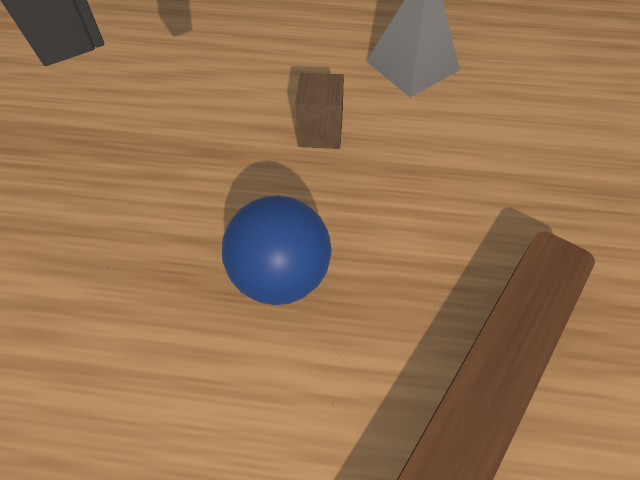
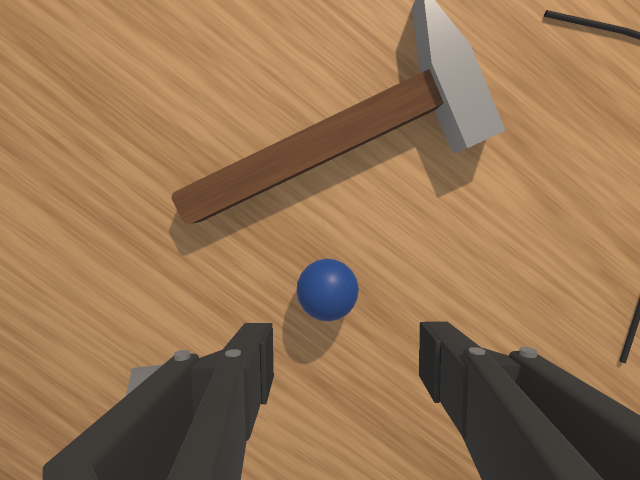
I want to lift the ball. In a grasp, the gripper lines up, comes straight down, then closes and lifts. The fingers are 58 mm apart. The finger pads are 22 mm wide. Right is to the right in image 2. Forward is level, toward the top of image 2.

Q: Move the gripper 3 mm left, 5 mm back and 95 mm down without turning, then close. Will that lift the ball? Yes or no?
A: No
